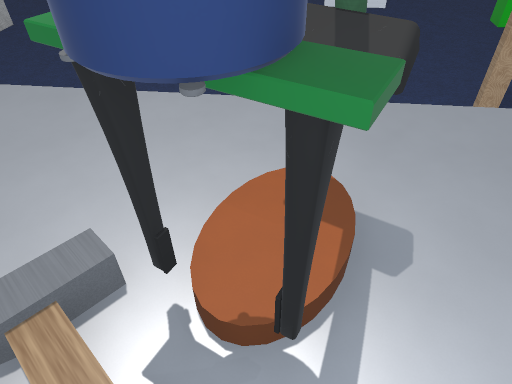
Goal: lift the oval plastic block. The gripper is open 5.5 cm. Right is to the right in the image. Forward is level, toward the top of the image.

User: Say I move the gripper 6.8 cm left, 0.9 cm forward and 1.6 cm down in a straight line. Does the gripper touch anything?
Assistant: Yes.
